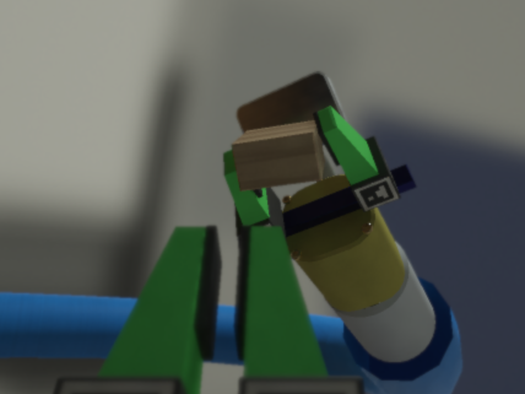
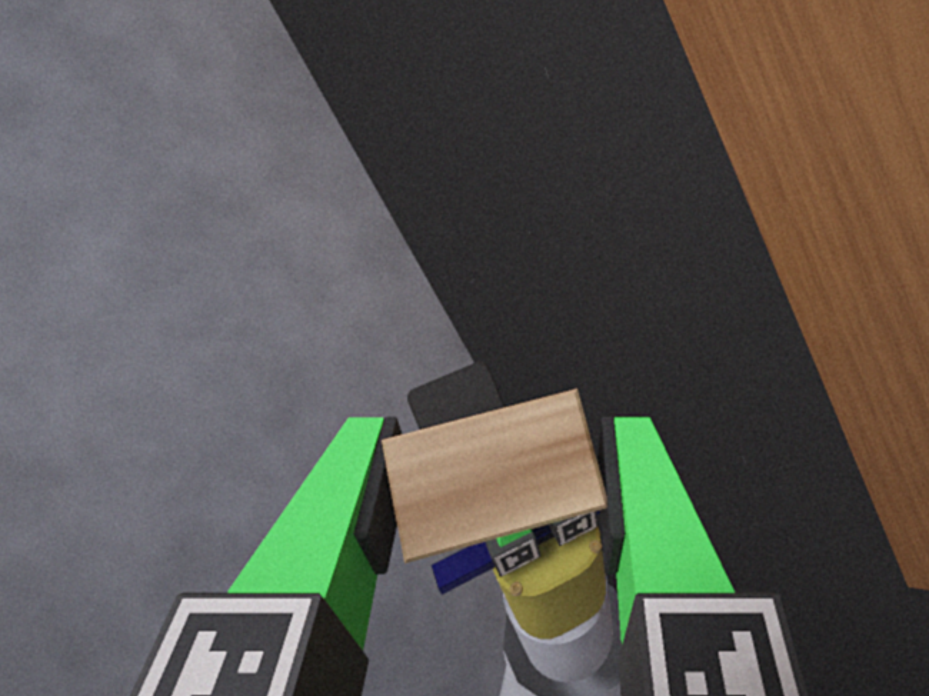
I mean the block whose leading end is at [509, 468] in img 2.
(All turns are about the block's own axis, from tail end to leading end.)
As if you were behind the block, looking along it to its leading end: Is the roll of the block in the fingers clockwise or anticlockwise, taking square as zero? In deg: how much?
anticlockwise, 15 deg

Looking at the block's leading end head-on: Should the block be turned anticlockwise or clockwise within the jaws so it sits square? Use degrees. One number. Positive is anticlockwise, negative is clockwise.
+15
